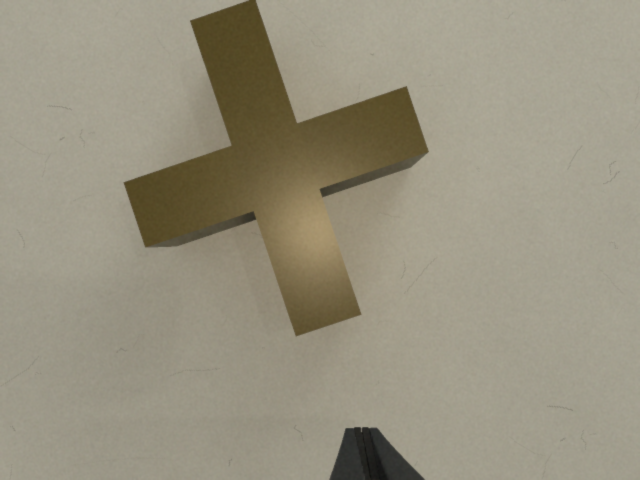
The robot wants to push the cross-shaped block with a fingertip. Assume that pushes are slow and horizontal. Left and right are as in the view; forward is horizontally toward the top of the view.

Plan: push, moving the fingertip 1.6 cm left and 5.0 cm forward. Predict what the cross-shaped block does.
It slides along with almost no turn.

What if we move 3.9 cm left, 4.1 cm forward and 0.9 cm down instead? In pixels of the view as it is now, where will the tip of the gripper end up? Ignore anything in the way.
[237, 300]

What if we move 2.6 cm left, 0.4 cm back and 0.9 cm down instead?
[276, 443]

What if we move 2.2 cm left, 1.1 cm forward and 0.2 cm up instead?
[286, 409]
